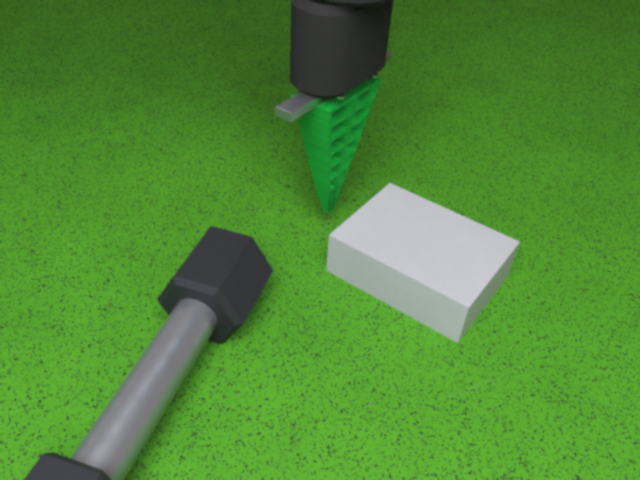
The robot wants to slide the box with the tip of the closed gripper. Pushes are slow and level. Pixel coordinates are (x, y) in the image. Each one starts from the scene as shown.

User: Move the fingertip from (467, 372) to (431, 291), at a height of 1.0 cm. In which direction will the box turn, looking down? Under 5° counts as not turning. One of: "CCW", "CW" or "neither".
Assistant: CCW

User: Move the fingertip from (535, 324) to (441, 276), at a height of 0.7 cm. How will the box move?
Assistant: It slides along with almost no turn.

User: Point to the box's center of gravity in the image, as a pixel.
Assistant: (421, 256)

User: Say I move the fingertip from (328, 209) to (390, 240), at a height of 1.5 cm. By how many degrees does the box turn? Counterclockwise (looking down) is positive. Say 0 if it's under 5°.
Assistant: 0

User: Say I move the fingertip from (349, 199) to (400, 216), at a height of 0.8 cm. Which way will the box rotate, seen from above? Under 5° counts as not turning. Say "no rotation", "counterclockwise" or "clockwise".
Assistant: clockwise

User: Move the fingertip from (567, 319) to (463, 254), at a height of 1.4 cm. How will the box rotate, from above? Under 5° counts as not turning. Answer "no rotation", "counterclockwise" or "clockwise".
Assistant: counterclockwise
